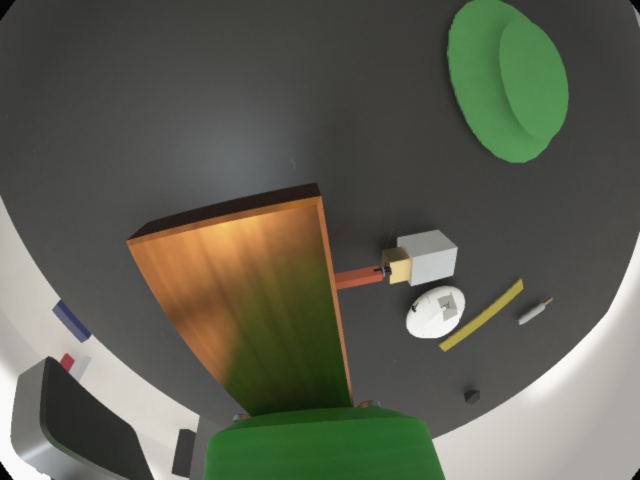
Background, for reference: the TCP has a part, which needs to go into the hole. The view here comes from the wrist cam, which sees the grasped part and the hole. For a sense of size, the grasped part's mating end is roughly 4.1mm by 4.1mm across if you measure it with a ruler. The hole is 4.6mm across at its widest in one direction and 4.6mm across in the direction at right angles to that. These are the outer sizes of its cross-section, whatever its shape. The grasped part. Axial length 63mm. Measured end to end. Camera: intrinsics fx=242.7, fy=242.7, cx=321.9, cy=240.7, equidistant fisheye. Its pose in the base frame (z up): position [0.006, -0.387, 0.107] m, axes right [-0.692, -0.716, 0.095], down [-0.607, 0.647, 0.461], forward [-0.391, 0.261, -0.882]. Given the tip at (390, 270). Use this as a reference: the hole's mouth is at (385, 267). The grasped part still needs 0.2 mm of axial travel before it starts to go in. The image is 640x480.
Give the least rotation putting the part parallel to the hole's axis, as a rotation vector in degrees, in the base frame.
[0, 0, 0]
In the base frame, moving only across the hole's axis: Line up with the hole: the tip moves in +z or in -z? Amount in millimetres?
8 mm -z
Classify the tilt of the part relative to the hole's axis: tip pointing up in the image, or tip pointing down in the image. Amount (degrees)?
0°
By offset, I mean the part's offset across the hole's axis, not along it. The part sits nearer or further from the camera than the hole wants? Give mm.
Nearer, 8 mm.
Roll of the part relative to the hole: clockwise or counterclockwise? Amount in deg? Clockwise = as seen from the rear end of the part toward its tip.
Unclear from this view: probably between 40° clockwise and 13° counterclockwise. A closer look or another angle would help.
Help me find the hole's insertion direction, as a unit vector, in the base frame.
[-0.58, -0.82, 0.00]
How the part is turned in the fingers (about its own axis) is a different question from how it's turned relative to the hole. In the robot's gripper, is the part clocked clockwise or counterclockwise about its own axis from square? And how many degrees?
Can't tell exactly from this view: probably between 25° clockwise and 28° counterclockwise. A closer look or another angle would help.
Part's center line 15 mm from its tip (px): (359, 277)
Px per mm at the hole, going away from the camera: 0.5
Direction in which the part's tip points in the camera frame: [0.98, -0.18, 0.01]
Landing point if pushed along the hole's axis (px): (391, 270)
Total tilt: 0°
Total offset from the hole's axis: 9 mm
